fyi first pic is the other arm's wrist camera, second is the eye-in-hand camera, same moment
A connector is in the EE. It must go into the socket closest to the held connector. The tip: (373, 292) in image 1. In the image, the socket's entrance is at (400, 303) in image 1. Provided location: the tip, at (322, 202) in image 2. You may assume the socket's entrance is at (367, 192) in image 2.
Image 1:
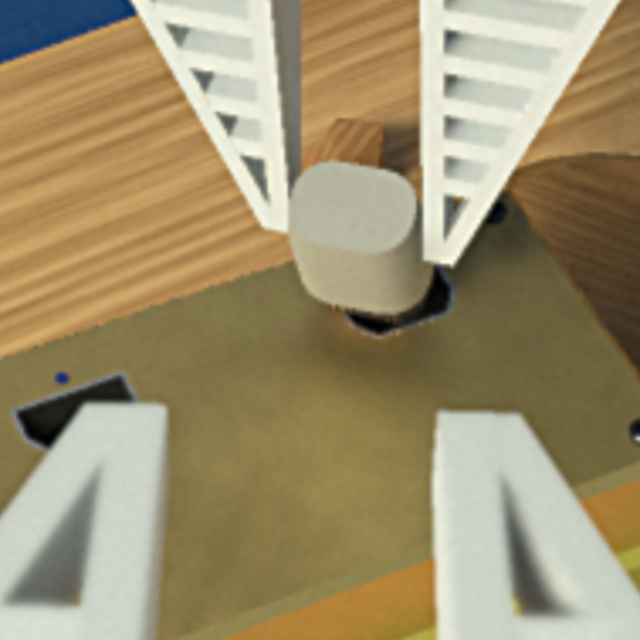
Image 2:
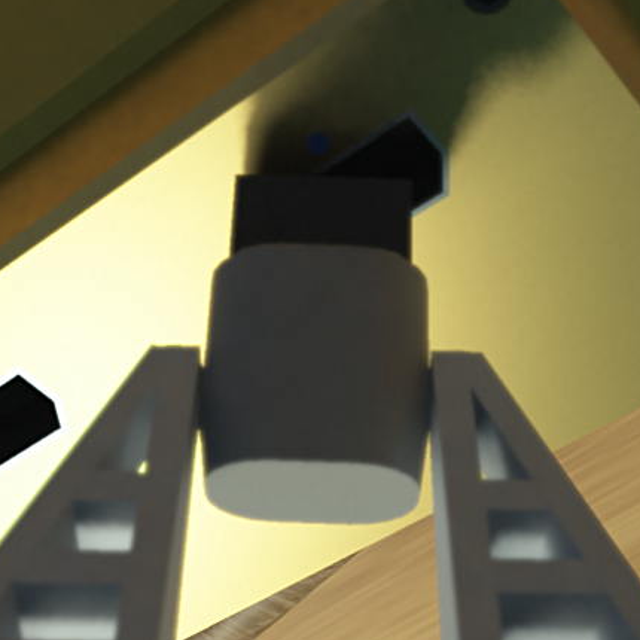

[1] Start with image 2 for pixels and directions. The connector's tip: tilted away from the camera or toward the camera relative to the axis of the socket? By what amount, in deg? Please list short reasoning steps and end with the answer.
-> Tip at (322, 202)
20 mm back along its center line: (315, 399)
If it were straight, that would be at (320, 351)
The difference has a component of 57.1 px away from the camera
At about 8.98 px/mm, that's 57.1 / 8.98 = 6.4 mm
Its rear end leans asin(6.4 / 20) = 19° that way, so its tip points toward the camera
Answer: 19° toward

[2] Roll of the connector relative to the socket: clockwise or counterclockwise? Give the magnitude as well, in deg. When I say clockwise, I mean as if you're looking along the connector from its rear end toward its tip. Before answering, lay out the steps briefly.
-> Across its tip, its midline runs from (236, 199) to (408, 205)
Matched to the socket, that would run from (258, 231) to (391, 171)
So it's rolled about 40° clockwise
Answer: 40° clockwise

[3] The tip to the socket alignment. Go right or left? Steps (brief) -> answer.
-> Tip at (322, 202), socket at (367, 192)
Gap along the axis ≈ 1.5 mm
Pushed straight in, it lands at (322, 192)
Its miss has a component of 44.2 px left
Scale that way ≈ 10.9 px/mm
Offset = 44.2 / 10.9 = 4.1 mm
Answer: right

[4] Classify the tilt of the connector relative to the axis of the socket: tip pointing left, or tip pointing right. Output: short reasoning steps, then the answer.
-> Tip at (322, 202)
20 mm back along its center line: (315, 399)
If it were straight, that would be at (320, 351)
The difference has a component of 6.5 px left
At about 12.34 px/mm, that's 6.5 / 12.34 = 0.5 mm
Its rear end leans asin(0.5 / 20) = 1° that way, so its tip points right
Answer: right
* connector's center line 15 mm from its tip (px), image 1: (362, 248)
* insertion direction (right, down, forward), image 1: [0.01, 0.66, 0.75]
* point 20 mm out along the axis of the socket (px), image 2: (371, 338)
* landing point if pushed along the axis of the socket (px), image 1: (373, 298)

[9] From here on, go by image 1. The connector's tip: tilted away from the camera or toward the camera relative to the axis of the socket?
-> away

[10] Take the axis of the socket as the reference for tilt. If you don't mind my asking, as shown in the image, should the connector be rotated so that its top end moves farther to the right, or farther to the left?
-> Its top end should move 6° farther to the right.

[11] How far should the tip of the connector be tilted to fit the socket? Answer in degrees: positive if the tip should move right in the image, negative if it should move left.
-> -6°

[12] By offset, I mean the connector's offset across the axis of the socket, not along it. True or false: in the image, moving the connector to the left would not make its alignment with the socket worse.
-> False

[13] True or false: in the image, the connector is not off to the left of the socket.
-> False
